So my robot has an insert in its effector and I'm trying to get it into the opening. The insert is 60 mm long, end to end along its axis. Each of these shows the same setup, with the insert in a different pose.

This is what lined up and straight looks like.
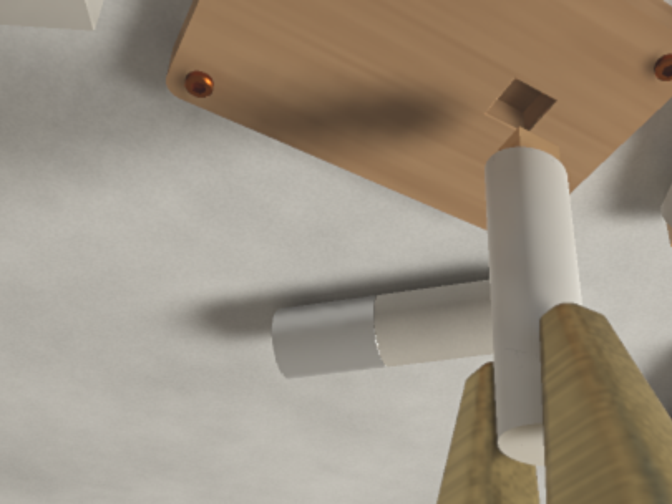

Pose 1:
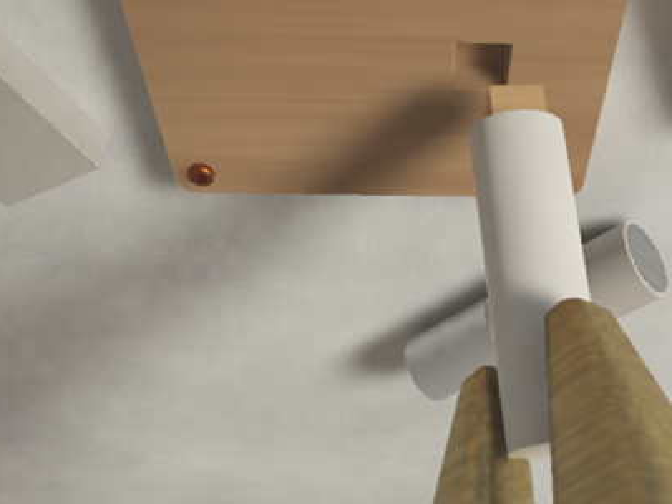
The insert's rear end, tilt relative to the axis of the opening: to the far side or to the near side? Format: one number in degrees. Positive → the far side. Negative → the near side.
15.8
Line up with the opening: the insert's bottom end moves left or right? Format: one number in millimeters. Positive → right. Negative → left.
-4.6
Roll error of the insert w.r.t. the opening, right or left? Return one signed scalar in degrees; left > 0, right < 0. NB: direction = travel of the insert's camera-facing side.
-3.4
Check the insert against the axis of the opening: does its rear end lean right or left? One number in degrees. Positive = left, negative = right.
-3.6
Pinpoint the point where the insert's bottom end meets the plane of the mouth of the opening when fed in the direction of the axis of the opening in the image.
[508, 67]
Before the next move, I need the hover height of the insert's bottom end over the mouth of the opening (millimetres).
8.4 mm
